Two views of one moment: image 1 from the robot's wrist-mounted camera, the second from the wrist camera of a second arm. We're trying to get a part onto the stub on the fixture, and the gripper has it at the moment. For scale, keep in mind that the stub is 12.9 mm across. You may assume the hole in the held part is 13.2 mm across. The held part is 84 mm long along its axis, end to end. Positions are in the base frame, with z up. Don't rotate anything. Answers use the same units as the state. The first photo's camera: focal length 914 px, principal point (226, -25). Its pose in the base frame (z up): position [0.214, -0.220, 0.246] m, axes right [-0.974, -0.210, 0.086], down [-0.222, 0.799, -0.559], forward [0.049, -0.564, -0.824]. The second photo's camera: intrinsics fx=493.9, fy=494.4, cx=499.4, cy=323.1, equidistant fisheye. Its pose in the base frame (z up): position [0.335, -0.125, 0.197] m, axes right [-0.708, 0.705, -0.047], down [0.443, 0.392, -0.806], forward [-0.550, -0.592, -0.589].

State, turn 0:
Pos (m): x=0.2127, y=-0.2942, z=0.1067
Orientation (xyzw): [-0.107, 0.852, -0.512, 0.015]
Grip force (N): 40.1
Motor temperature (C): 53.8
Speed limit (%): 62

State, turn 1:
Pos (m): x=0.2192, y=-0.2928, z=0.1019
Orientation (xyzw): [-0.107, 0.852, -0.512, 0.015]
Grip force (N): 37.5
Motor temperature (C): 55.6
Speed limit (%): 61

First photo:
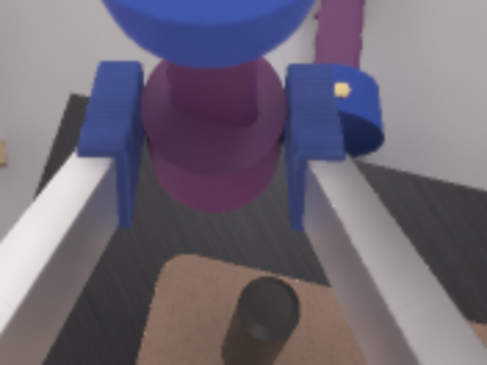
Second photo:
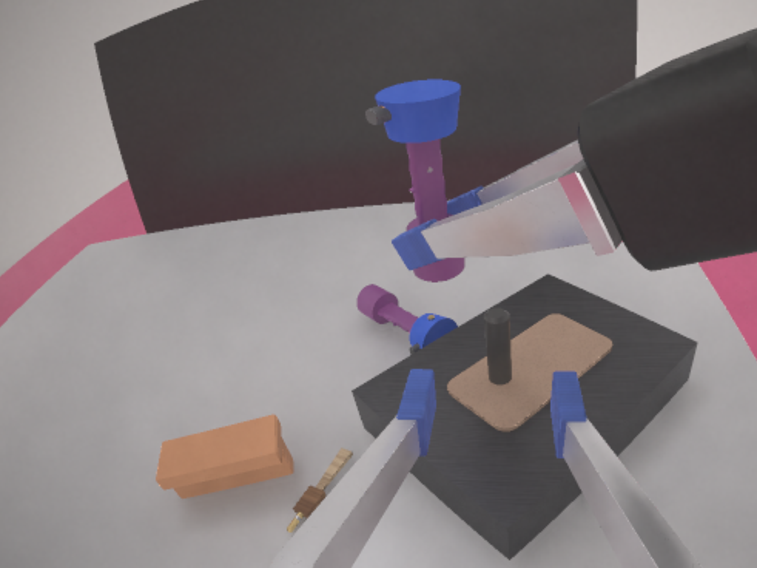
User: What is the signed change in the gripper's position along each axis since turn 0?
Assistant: x=0.0065, y=0.0014, z=-0.0048

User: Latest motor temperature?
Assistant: 55.6 C

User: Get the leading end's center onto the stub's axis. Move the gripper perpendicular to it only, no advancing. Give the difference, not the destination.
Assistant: x=-0.0177, y=0.0184, z=0.0000

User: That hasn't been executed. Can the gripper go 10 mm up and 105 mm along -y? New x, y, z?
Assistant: x=0.2192, y=-0.3978, z=0.1119
